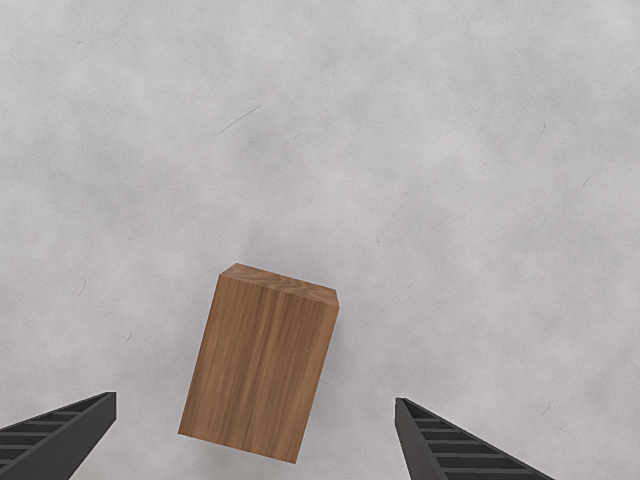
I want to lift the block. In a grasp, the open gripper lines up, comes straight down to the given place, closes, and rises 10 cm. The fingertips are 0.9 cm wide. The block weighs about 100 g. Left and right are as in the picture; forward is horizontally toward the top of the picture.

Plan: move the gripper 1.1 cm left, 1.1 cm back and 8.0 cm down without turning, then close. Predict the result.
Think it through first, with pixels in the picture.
Open fingertips: (165, 357) and (346, 361)
Their height above the table: 1.6 cm
Way in: clear.
The fingers overlap it by 2.7 cm from their tips.
Width at the pads: 5.8 cm
Once gripped, the pads press on it about 15° from head-on.
Weight: about 100 g
Center of mass: (263, 355), 0.4 cm horizontally from the middle of where it's gripped
The pads can hold that.
Answer: It's held firmly, and lifts cleanly.

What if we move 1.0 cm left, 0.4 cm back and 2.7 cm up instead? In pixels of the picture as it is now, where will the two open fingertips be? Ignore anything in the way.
(34, 463) and (372, 469)
